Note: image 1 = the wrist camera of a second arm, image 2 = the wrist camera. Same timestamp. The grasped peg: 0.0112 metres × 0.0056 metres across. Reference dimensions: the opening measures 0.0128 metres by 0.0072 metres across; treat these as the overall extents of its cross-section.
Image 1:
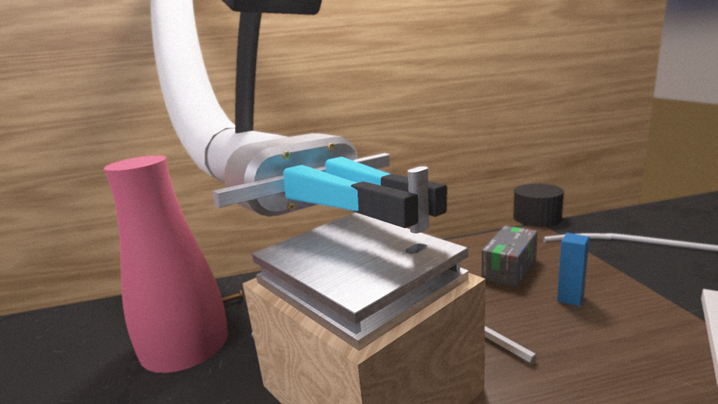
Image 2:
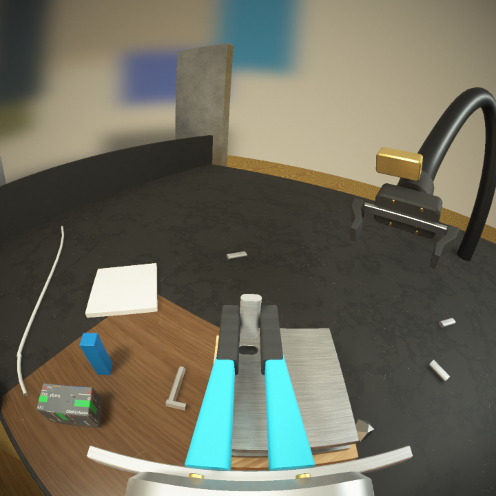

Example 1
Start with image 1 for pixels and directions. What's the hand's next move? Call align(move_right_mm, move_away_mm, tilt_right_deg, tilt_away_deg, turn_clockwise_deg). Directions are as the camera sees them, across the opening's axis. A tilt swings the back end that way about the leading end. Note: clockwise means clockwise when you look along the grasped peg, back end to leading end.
align(-2.2, 2.1, -1, -1, 0)
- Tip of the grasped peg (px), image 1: [419, 229]
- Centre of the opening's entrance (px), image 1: [416, 248]
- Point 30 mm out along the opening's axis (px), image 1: [413, 192]
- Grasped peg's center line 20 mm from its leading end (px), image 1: [418, 190]
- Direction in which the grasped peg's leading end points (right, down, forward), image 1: [0.08, 0.94, 0.33]
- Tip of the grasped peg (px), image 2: [248, 334]
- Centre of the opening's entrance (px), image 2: [247, 349]
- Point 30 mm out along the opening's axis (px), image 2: [250, 317]
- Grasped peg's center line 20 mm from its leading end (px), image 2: [250, 311]
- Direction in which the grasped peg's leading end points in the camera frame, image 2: [-0.04, 0.86, 0.50]
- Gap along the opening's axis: 11 mm
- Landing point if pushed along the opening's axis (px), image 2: [247, 346]
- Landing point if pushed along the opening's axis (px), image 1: [420, 249]
